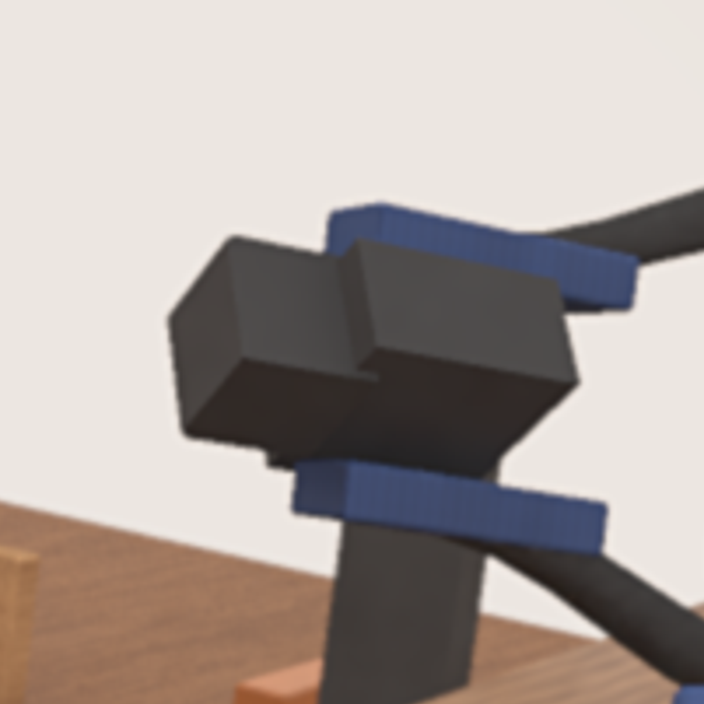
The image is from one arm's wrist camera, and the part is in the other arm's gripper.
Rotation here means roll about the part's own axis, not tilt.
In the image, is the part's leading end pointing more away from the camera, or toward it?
Toward

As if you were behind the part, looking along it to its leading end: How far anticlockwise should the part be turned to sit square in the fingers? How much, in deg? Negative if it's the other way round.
32

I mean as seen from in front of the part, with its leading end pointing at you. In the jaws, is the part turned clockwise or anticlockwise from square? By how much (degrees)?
Anticlockwise, 32°

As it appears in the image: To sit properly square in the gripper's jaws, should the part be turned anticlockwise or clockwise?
Clockwise
